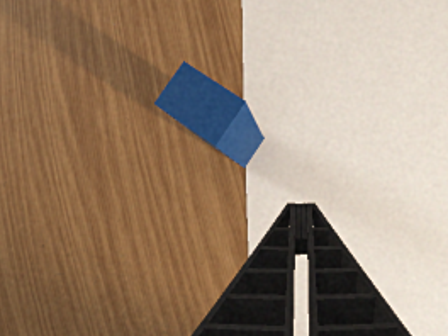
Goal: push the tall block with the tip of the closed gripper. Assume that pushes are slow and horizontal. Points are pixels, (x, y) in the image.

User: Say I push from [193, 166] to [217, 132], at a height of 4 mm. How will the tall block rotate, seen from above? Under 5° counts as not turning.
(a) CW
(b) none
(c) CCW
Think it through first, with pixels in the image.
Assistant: In the image, it goes mostly up.
The center of mass is at [219, 124]. Projected to the push's height, it's at [232, 138].
The push's line passes left of the center of mass.
Pushing up, left of the center of mass, turns it clockwise.
Answer: a
